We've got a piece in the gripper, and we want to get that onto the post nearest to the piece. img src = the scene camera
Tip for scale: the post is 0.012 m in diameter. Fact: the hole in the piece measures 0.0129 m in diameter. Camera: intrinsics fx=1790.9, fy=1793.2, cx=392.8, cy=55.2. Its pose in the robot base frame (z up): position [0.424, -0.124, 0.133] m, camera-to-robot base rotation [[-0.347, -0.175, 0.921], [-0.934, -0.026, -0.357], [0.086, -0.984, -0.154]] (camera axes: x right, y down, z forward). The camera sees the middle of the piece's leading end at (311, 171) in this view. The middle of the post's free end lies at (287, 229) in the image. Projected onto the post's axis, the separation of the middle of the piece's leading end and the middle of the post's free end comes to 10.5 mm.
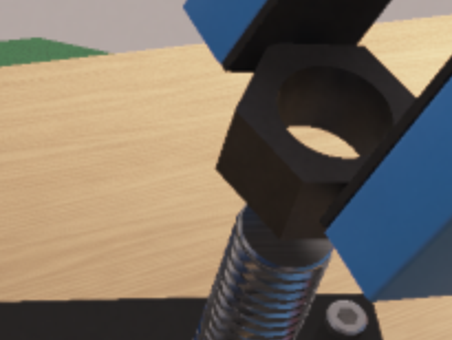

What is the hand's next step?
It's lined up and straight, so slide it straight on.
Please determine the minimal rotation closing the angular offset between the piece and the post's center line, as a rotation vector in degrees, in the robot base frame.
[0, 0, 0]
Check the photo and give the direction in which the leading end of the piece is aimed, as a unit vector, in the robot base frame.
[0.61, 0.00, -0.79]
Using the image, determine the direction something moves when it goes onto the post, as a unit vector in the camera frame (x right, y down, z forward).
[-0.28, 0.67, 0.68]
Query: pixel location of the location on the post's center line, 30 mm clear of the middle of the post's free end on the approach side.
(357, 51)
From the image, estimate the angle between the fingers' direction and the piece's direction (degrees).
21 degrees
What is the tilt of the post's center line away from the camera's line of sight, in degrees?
41 degrees
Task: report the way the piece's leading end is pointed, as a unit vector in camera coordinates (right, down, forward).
[-0.28, 0.67, 0.69]
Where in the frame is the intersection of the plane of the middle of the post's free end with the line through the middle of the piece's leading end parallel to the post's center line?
(288, 228)
